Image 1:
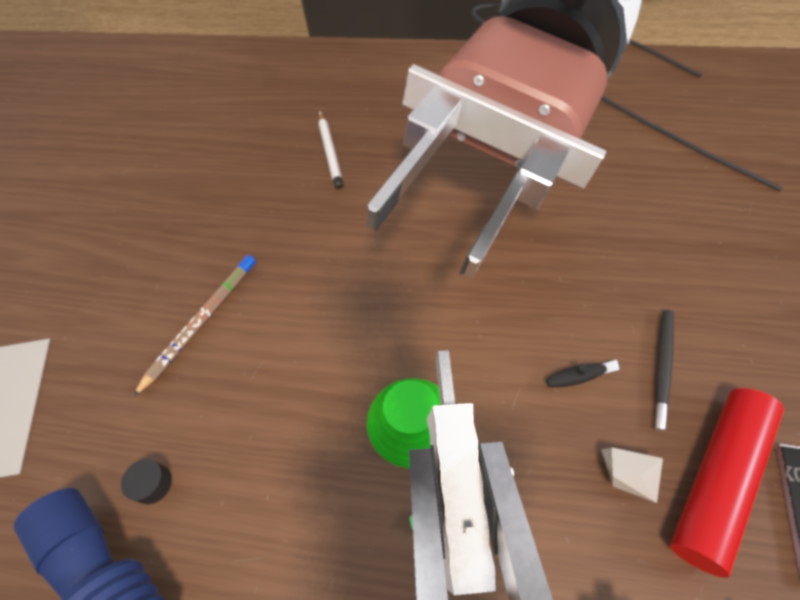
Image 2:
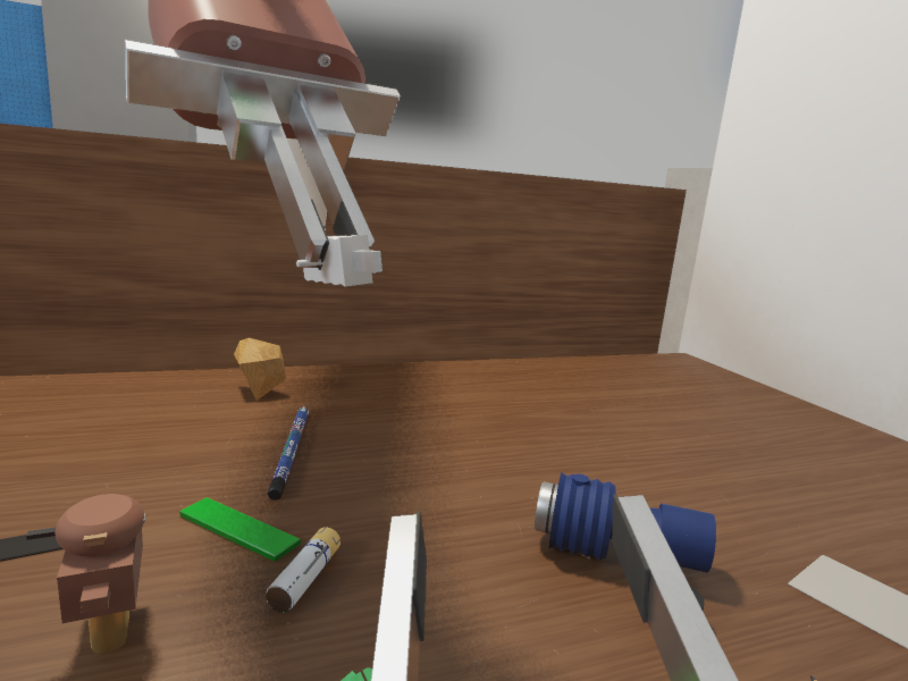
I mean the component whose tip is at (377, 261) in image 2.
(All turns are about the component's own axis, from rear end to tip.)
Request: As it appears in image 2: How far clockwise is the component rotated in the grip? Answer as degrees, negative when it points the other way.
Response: -6
